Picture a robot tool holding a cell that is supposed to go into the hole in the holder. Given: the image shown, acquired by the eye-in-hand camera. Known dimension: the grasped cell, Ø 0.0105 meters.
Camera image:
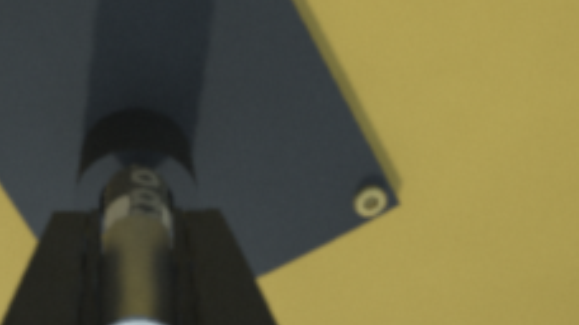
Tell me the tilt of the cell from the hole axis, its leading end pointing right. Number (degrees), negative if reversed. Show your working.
Leading end at [136, 190]
30 mm back along its center line: [137, 288]
If it were straight, that would be at [138, 282]
The difference has a component of 0.6 px left
At about 7.14 px/mm, that's 0.6 / 7.14 = 0.1 mm
Its tail end leans asin(0.1 / 30) = 0° that way
Final answer: 0
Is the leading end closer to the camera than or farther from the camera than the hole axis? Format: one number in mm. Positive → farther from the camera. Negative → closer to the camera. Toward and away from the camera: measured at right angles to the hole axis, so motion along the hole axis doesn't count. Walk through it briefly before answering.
Leading end at [136, 190], hole at [136, 203]
Gap along the axis ≈ 4.1 mm
Pushed straight in, it lands at [136, 180]
Its miss has a component of 23.7 px closer to the camera
Scale that way ≈ 4.83 px/mm
Offset = 23.7 / 4.83 = 4.9 mm
Final answer: -4.9
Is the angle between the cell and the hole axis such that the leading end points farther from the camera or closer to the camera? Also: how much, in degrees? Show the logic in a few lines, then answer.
If it were straight, the cell would be seen about 27° from end-on
It's seen about 29° from end-on
Its tail end leans 29 - 27 = 2° farther from the camera, so its leading end points closer to the camera
Final answer: Closer, 2°
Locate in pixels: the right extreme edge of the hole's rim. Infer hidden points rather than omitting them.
[174, 203]
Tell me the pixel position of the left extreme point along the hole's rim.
[98, 204]
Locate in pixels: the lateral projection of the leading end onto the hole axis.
[136, 214]
